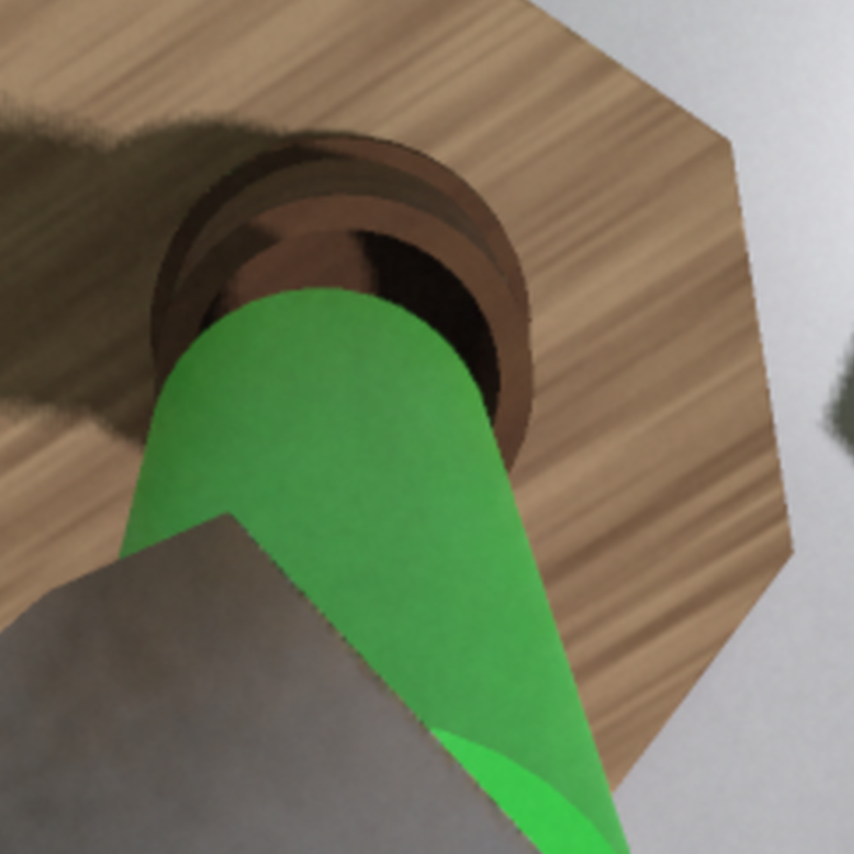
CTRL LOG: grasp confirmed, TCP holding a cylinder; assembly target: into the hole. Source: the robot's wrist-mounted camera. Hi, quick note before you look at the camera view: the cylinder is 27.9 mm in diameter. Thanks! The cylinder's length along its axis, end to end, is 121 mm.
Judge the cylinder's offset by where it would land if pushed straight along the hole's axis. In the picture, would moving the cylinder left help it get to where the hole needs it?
No
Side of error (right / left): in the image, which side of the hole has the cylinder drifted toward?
Left
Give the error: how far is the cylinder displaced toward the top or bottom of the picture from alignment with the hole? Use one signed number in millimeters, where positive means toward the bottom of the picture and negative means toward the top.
+1.0 mm
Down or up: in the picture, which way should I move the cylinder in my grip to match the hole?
up
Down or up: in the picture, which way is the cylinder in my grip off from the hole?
down
